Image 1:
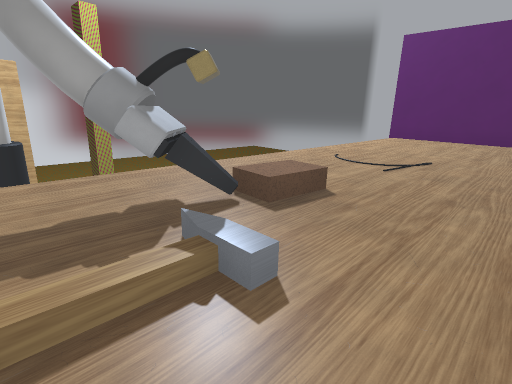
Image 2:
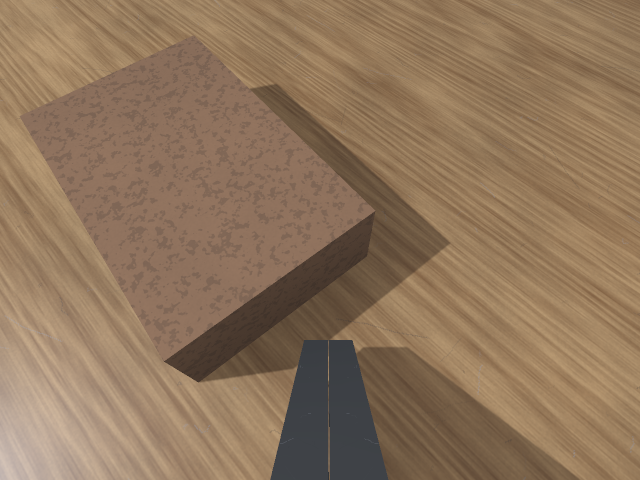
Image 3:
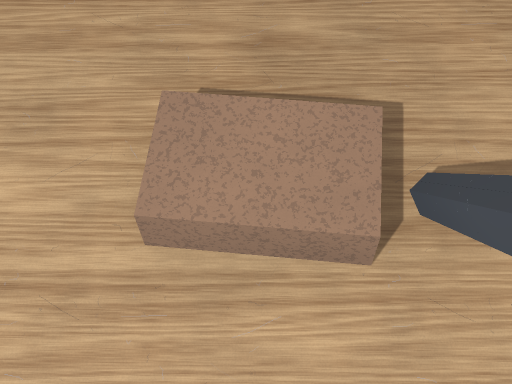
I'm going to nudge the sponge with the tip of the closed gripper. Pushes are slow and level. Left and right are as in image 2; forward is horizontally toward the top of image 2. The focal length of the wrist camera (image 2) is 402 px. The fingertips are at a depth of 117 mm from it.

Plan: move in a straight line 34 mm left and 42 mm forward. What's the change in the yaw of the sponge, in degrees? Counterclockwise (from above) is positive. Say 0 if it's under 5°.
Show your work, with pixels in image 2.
The push goes from (328, 358) to (229, 234).
In image 2, it goes mostly up.
The center of mass is at (195, 187). Projected to the push's height, it's at (198, 193).
The push's line passes through the center of mass.
Pushing up, through the center of mass, slides it with almost no turn.
Answer: 0

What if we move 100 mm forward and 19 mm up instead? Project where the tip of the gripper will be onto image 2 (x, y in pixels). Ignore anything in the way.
(325, 70)

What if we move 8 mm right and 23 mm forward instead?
(352, 283)

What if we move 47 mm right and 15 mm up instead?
(510, 344)

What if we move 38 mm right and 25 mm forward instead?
(446, 279)
